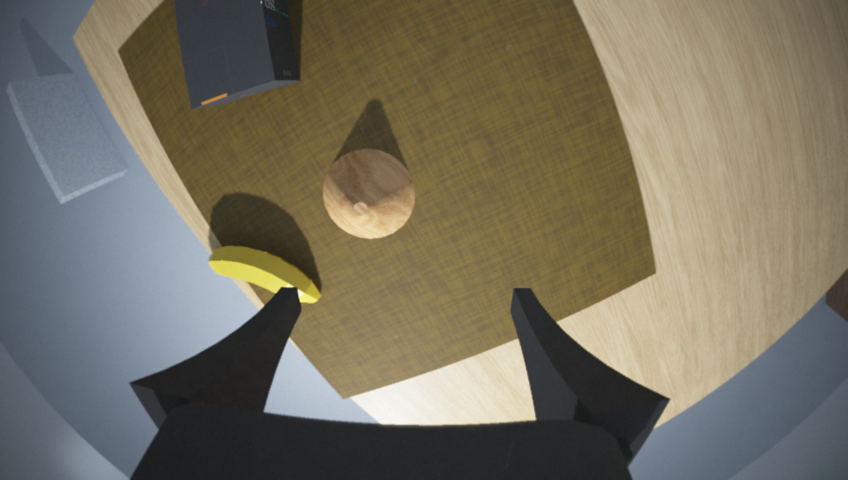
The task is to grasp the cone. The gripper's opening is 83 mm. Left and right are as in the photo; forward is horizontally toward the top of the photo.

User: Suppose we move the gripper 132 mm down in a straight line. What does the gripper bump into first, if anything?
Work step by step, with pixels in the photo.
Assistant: Path of the gripper's tip: [403, 300] to [415, 197]
Height above the table: 140 mm to 7 mm
After 110 mm, a finger hits the cone at [351, 208].
Answer: The cone
